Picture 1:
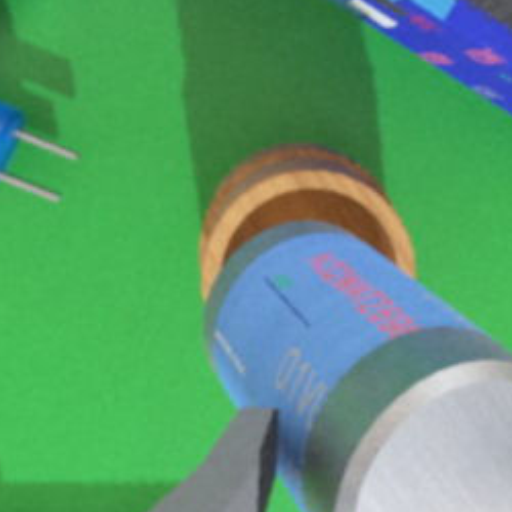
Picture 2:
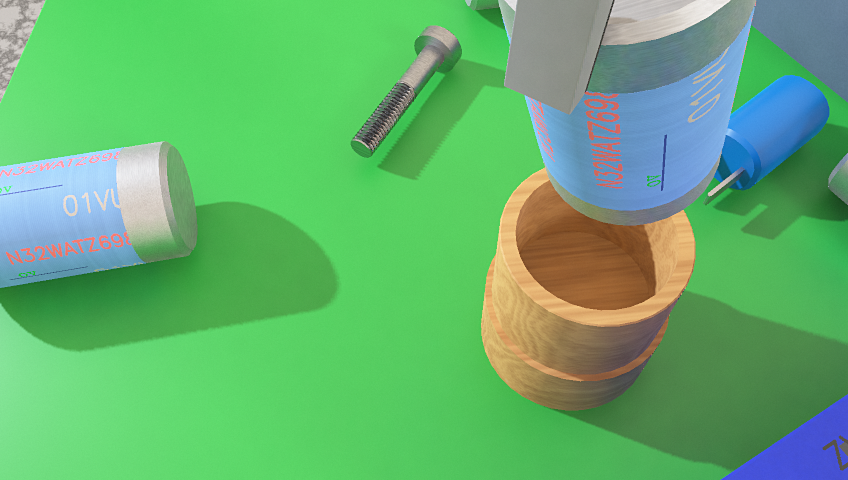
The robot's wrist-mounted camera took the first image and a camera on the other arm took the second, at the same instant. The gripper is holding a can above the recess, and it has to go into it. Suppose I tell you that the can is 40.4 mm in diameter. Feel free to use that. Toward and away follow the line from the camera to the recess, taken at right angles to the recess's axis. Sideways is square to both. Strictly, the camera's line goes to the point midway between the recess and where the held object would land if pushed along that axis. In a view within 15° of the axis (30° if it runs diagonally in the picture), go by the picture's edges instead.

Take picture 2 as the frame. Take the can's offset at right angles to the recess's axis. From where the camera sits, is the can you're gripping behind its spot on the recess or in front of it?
Behind

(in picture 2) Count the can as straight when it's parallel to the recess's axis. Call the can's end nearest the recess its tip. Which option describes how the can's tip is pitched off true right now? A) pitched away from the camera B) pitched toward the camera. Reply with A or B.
A

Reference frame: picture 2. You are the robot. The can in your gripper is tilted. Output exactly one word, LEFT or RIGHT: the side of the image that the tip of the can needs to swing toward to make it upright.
LEFT

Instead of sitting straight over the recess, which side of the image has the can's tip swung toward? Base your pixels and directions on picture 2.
Right
